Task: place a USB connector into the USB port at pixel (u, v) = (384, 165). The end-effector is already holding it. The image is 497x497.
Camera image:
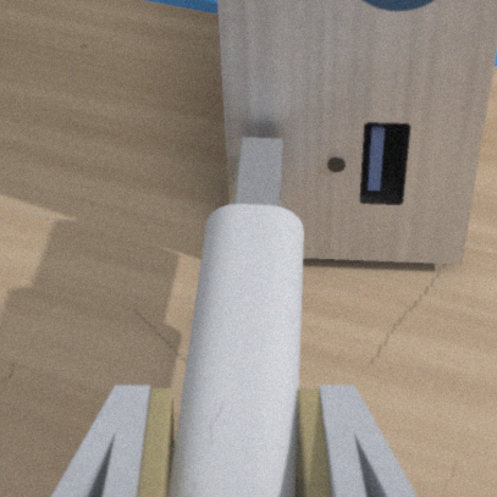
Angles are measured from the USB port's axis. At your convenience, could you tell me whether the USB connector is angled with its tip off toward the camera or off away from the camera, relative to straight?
Away

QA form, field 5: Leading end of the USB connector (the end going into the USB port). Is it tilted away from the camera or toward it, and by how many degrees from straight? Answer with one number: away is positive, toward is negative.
3°

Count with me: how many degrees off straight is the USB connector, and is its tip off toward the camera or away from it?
3 degrees, away from the camera.

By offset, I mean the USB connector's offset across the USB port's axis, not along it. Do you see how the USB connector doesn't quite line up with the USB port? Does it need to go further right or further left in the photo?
It needs to go further right.

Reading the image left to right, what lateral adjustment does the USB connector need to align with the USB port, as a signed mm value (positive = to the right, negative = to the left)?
+13.6 mm

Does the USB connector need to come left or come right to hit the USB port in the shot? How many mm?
Right, 13.6 mm

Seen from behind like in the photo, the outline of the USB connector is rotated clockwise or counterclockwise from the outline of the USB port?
clockwise

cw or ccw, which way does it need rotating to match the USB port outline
ccw

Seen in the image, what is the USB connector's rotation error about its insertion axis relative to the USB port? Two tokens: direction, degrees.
clockwise 2

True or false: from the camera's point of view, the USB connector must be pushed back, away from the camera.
False
